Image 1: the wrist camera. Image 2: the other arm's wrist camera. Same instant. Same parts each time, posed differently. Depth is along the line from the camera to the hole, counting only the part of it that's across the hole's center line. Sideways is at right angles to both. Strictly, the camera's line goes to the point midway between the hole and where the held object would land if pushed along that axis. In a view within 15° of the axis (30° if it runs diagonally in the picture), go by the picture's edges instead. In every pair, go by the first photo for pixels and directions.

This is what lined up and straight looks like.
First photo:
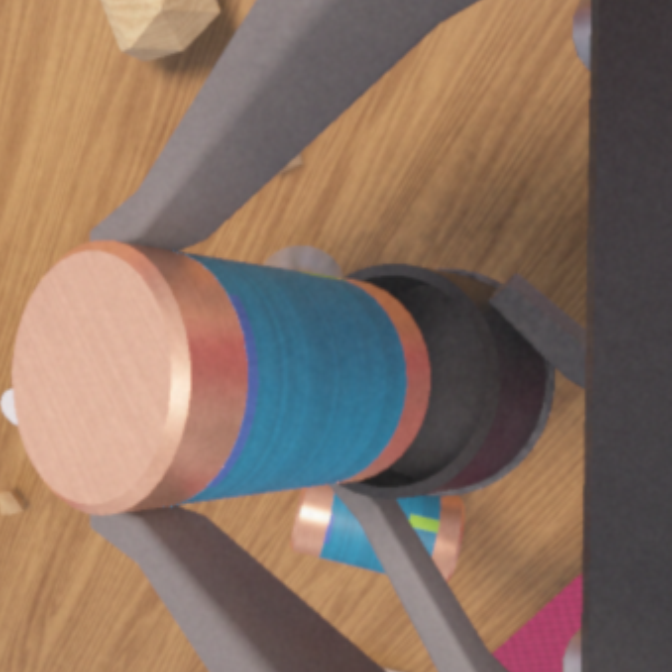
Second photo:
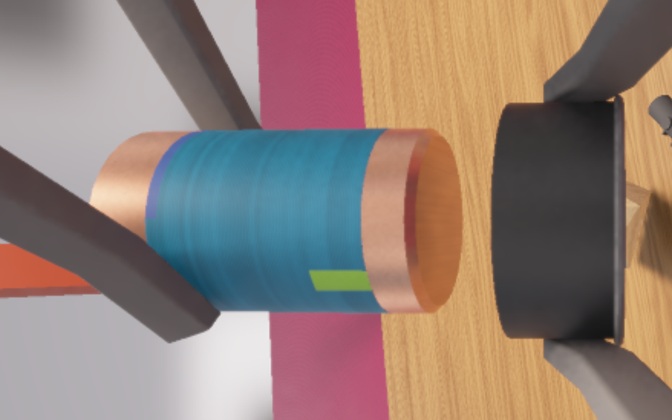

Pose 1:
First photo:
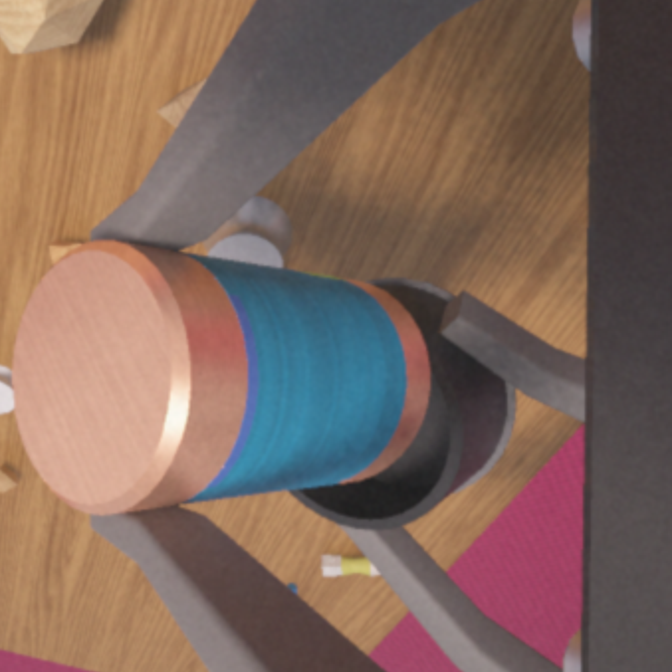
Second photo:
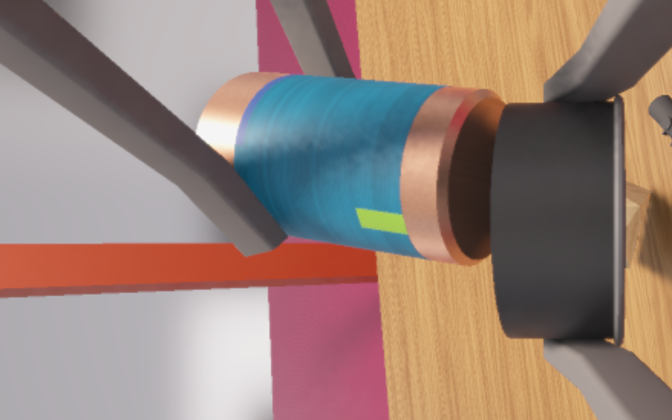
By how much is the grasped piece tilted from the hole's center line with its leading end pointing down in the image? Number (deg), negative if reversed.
14.6
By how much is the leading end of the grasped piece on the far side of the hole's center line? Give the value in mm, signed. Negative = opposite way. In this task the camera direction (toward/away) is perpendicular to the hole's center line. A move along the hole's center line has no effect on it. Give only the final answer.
-9.4
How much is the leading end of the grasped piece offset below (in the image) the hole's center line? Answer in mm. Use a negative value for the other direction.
-8.9

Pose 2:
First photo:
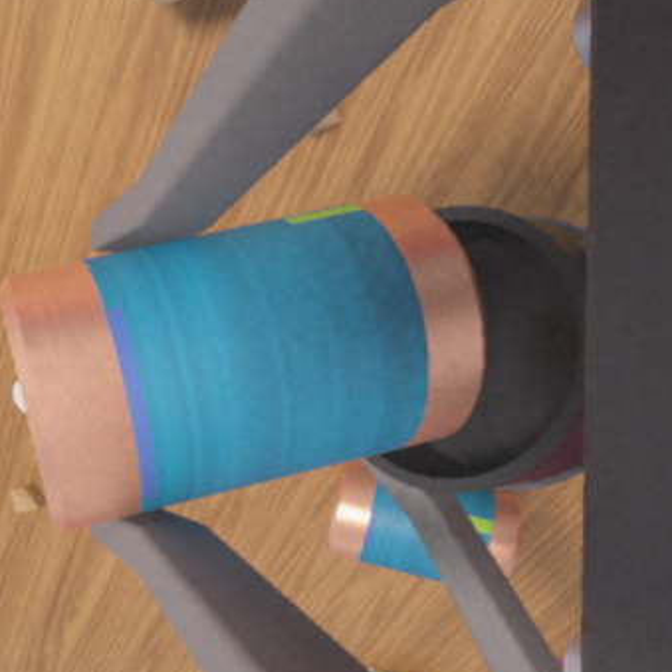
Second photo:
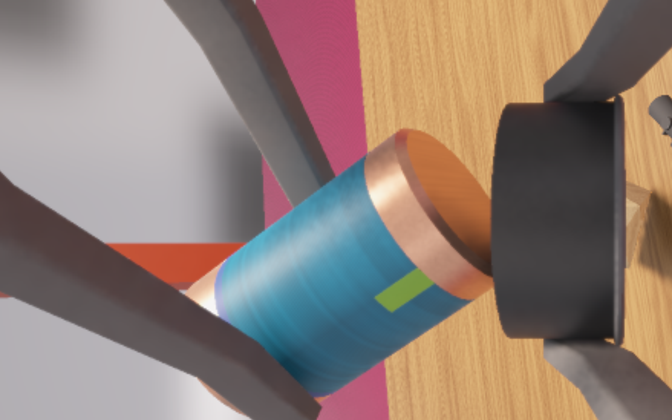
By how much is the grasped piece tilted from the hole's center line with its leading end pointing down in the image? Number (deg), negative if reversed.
-16.7
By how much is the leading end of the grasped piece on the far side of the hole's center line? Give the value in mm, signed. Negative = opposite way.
-1.9
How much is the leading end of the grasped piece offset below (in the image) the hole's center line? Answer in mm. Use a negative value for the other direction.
-6.4
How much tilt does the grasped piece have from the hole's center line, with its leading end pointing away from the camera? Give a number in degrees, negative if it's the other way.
-30.0

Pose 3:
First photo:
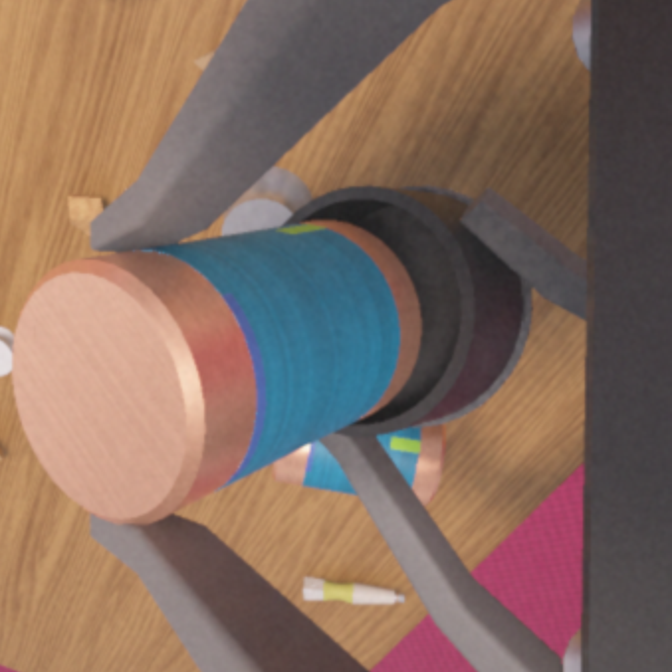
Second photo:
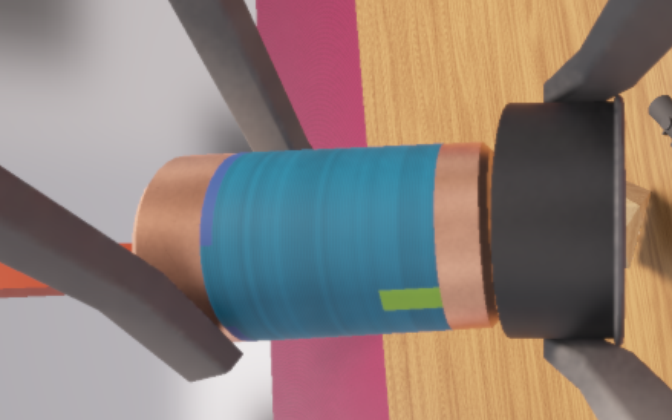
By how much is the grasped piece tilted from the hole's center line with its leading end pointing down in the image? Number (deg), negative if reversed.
-6.8
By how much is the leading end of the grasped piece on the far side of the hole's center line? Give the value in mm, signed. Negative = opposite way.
3.3
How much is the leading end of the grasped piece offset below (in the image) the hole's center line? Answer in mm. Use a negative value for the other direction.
1.3
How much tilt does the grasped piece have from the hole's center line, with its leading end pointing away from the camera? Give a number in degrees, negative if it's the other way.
1.1

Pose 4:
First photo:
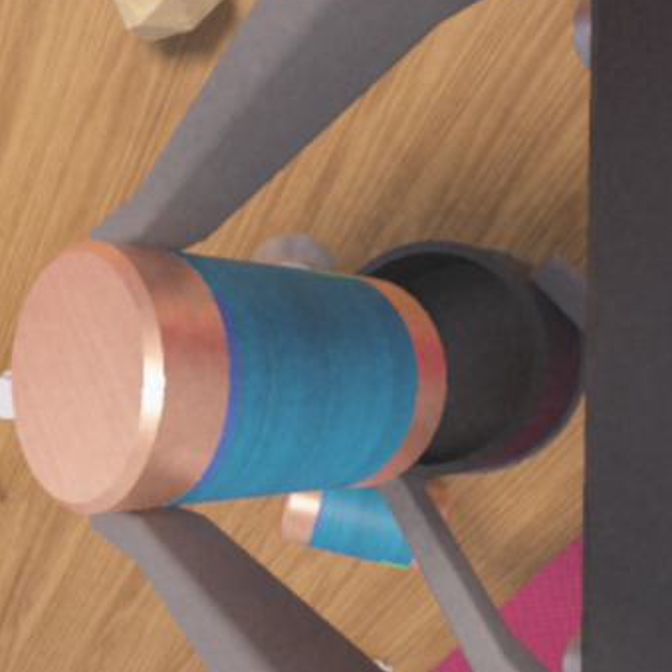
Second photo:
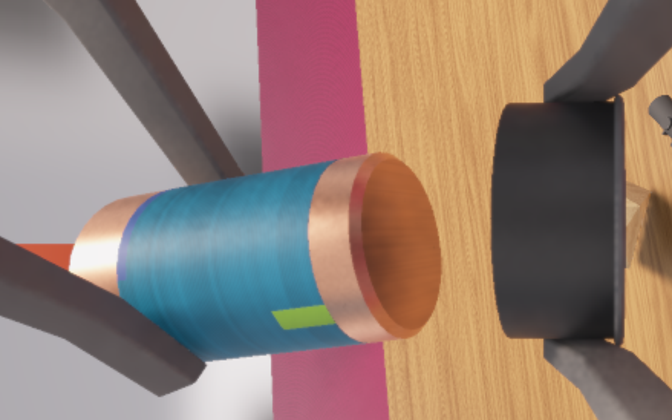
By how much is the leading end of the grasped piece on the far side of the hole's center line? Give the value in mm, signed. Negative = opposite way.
2.5
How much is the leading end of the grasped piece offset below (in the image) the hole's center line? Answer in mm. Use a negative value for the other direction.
6.1
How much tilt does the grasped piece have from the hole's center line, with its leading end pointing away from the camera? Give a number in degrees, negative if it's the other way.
-10.3

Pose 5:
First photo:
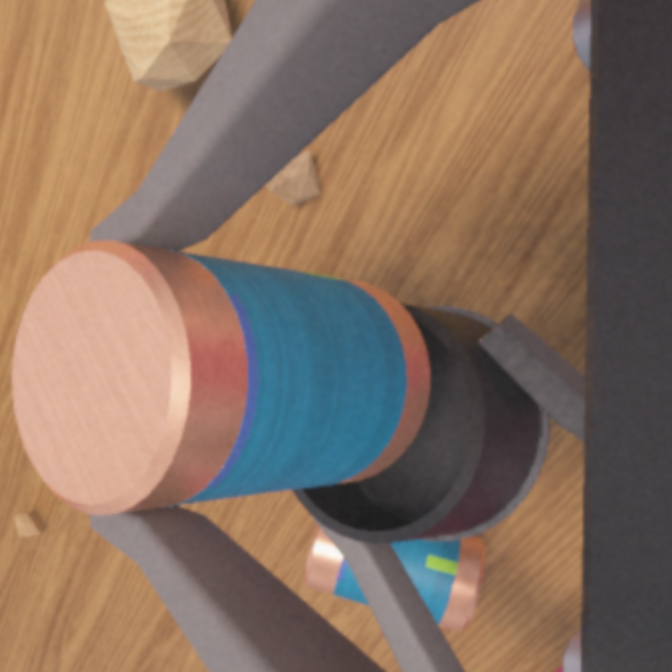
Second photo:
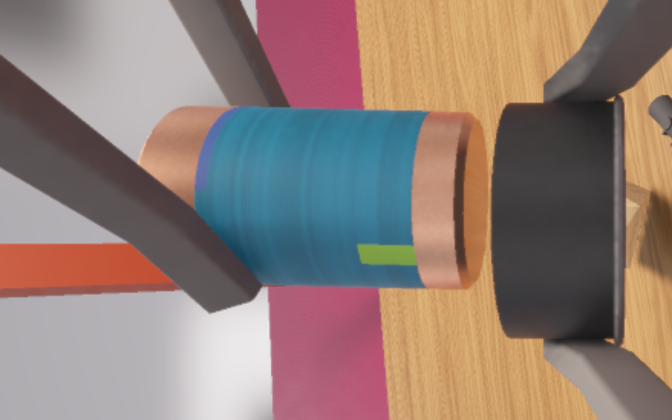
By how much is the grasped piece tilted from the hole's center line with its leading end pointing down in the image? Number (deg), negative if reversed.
-2.2
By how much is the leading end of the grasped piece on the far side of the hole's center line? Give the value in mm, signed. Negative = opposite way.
0.7
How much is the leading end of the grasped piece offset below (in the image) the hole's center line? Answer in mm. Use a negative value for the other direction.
-9.3
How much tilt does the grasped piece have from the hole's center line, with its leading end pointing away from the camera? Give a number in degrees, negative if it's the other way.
3.6
